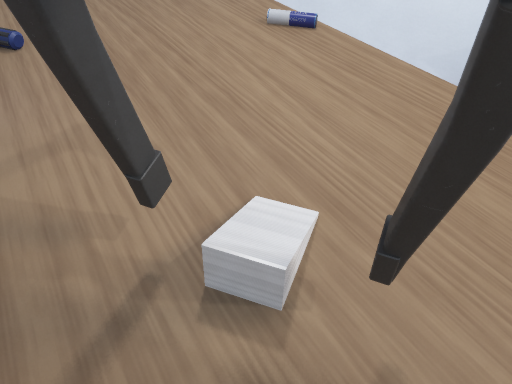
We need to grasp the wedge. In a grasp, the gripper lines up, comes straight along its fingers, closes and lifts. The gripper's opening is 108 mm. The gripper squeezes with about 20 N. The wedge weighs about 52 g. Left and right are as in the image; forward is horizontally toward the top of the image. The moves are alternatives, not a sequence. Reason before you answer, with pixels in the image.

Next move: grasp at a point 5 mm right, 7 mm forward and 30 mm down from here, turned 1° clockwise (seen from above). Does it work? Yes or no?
Open fingertips: (181, 226) and (369, 291)
Their height above the table: 12 mm
Way in: clear.
The fingers overlap it by 20 mm from their tips.
Width at the pads: 44 mm
Once gripped, the pads press on it head-on.
Weight: about 52 g
Center of mass: (261, 247)
The pads can hold that.
Answer: Yes

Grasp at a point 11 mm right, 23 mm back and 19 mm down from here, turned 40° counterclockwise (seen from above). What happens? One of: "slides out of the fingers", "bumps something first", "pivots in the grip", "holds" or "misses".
Open fingertips: (166, 315) and (386, 264)
Their height above the table: 23 mm
Way in: clear.
The fingers overlap it by 7 mm from their tips.
They meet a corner or a slope.
That's too steep for friction to hold.
Answer: slides out of the fingers

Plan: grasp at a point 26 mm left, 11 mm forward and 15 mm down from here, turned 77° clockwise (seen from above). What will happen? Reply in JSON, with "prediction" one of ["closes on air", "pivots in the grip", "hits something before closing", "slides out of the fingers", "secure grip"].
Open fingertips: (175, 319) and (232, 170)
Their height above the table: 26 mm
Way in: clear.
The fingers overlap it by 5 mm from their tips.
They meet a corner or a slope.
That's too steep for friction to hold.
Answer: {"prediction": "slides out of the fingers"}
